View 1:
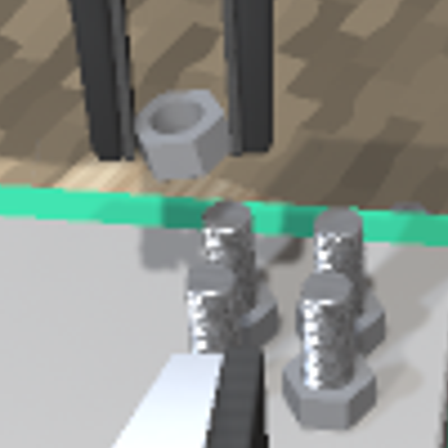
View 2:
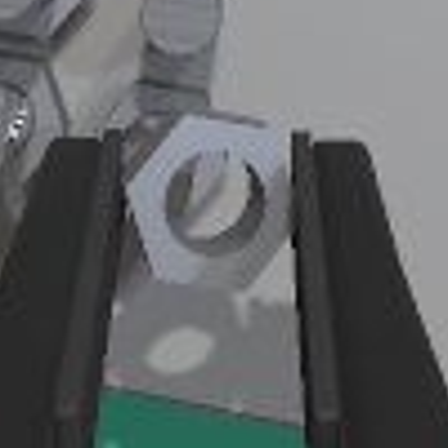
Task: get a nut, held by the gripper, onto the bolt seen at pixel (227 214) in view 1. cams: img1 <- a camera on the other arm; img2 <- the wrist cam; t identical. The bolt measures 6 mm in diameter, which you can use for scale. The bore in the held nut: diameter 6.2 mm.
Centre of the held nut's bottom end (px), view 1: (188, 154)
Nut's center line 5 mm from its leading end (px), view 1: (176, 117)
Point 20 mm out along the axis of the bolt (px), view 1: (216, 68)
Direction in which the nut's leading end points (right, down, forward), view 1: [0.17, 0.67, 0.72]
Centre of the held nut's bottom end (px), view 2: (201, 186)
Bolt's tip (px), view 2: (149, 183)
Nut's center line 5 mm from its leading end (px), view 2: (214, 203)
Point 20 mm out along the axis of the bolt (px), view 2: (129, 249)
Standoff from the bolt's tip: 0.99 cm
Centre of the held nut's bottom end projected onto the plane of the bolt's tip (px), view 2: (204, 159)
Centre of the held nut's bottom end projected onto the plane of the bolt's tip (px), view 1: (194, 224)
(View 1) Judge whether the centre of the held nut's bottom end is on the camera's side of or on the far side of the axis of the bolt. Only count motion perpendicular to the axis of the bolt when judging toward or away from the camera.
Camera's side
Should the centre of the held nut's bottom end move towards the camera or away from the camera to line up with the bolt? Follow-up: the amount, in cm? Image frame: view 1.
Away, 0.15 cm
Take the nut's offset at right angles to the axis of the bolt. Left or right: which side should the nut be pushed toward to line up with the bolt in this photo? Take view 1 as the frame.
right
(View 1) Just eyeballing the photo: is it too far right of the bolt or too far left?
It's too far left.
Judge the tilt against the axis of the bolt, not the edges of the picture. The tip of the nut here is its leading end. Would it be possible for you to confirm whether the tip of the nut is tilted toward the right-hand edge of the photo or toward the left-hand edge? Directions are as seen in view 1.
It is tilted toward the right-hand edge.
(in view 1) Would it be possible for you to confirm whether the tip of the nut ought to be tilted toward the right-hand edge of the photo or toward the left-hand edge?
It ought to be tilted toward the left-hand edge.
